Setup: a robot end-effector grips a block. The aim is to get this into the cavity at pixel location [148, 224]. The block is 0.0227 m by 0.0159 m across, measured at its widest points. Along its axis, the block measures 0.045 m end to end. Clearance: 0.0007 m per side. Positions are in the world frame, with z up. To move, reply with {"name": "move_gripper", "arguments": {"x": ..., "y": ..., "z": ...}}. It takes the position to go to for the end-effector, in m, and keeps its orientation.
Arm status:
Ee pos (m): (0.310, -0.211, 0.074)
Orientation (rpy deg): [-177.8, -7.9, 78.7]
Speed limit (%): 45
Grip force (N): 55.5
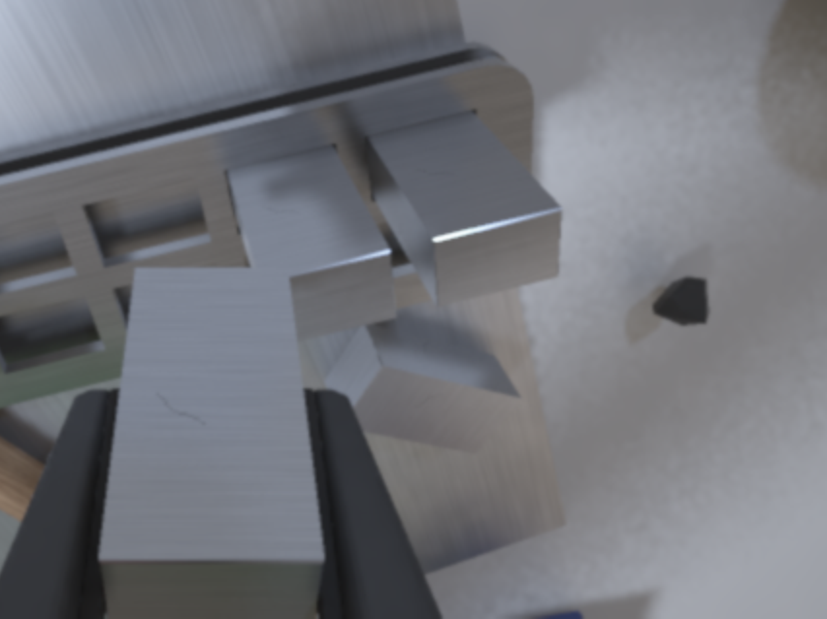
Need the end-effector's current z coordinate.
0.074 m

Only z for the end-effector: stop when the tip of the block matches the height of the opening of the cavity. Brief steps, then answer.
Now at (0.310, -0.211, 0.074)
Move by (0.000, 0.000, -0.044)
x: 0.310 + 0.000 = 0.310
y: -0.211 + 0.000 = -0.211
z: 0.074 - 0.044 = 0.030
Answer: {"name": "move_gripper", "arguments": {"x": 0.310, "y": -0.211, "z": 0.030}}
